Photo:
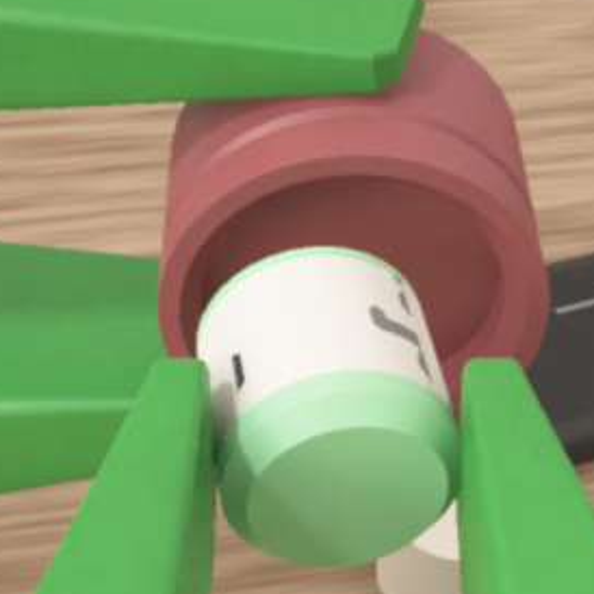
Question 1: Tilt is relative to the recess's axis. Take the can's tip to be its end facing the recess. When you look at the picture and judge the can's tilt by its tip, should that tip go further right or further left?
The tip should go further right.
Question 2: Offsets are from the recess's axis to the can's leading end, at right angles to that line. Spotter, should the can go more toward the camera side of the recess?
No
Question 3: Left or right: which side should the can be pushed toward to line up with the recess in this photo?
right
